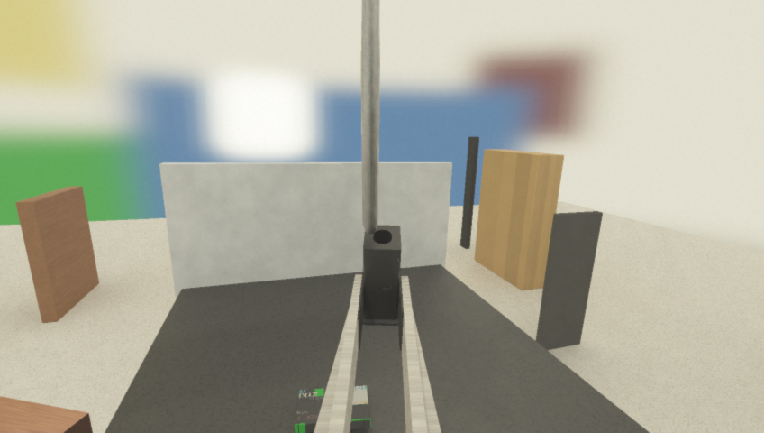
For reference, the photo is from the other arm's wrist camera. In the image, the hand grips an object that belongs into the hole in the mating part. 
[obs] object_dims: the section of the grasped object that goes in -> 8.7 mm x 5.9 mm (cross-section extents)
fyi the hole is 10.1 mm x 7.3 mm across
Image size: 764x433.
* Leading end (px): (370, 230)
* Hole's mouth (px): (382, 236)
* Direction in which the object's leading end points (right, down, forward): [-0.02, 0.86, 0.50]
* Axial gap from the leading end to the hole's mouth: 2.8 mm
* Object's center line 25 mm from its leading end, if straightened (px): (370, 170)
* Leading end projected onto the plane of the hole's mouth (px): (370, 236)
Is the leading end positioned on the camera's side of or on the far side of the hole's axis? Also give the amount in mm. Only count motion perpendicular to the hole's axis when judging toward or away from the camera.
0.1 mm to the far side
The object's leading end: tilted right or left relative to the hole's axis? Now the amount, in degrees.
0.0 deg
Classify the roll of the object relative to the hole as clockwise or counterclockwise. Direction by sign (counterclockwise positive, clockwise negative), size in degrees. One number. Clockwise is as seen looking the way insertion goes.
3.0
